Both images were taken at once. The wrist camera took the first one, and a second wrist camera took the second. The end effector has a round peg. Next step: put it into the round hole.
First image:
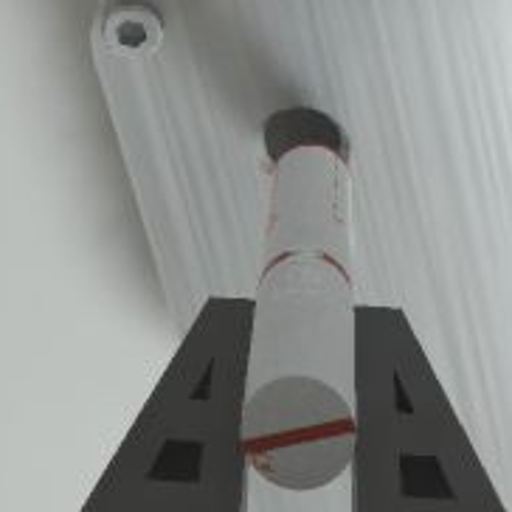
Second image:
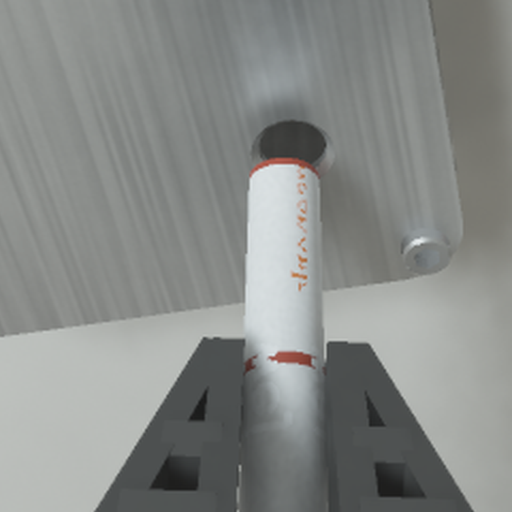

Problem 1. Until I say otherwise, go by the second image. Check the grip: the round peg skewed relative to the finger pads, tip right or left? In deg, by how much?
Left, 1°
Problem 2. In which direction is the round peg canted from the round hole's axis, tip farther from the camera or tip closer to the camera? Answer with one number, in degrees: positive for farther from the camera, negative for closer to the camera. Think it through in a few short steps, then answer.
If it were straight, the round peg would be seen about 43° from end-on
It's seen about 60° from end-on
Its back end leans 60 - 43 = 17° farther from the camera, so its tip points closer to the camera
Answer: -17
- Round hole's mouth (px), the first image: (302, 147)
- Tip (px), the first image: (311, 182)
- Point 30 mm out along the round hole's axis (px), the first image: (292, 392)
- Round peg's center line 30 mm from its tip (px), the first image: (302, 355)
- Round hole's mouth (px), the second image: (292, 153)
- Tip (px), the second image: (284, 177)
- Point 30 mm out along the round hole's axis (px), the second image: (295, 374)
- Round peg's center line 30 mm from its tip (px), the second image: (283, 465)
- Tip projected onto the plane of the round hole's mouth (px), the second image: (284, 150)
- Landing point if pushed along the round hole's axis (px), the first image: (312, 151)
